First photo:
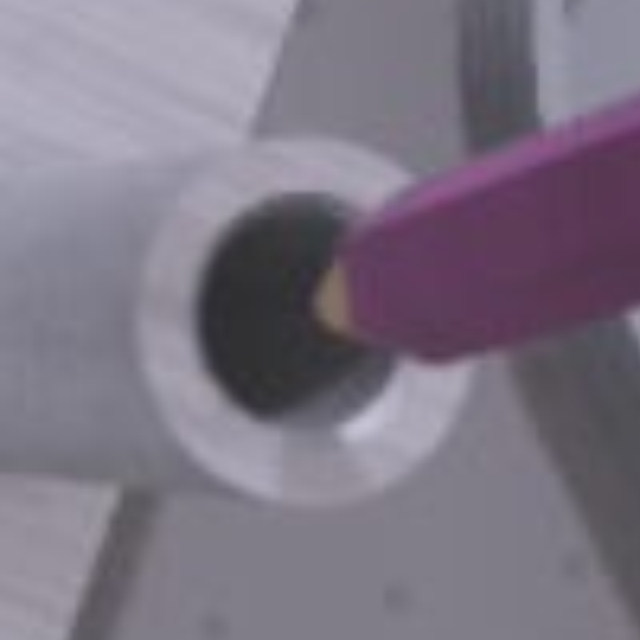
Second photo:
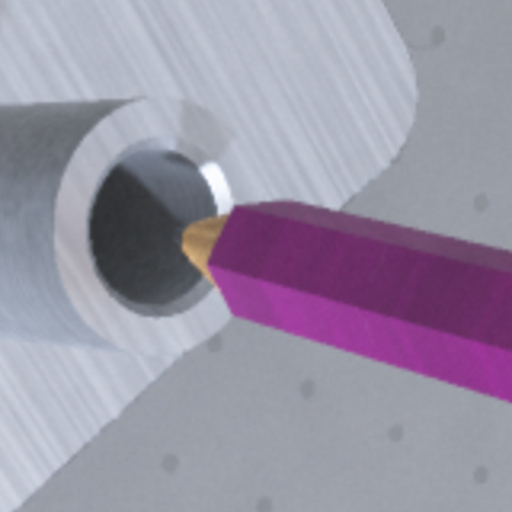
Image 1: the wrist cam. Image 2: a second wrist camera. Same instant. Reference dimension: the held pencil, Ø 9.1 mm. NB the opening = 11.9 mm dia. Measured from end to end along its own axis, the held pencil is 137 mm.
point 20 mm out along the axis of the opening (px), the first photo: [481, 318]

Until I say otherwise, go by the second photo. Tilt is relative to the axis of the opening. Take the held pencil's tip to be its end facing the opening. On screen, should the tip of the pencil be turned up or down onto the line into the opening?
down

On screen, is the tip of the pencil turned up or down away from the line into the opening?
up
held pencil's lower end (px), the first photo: [318, 312]

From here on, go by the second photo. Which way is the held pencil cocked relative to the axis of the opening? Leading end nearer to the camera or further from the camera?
further

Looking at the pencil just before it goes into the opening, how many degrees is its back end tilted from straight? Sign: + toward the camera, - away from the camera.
+4°
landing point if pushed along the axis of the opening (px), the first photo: [302, 312]
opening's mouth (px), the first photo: [308, 320]
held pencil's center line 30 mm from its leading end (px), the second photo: [407, 297]
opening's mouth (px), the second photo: [161, 227]
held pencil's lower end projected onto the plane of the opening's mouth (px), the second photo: [162, 234]
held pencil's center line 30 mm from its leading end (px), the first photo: [590, 217]
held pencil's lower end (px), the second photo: [177, 235]
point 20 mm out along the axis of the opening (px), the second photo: [323, 232]
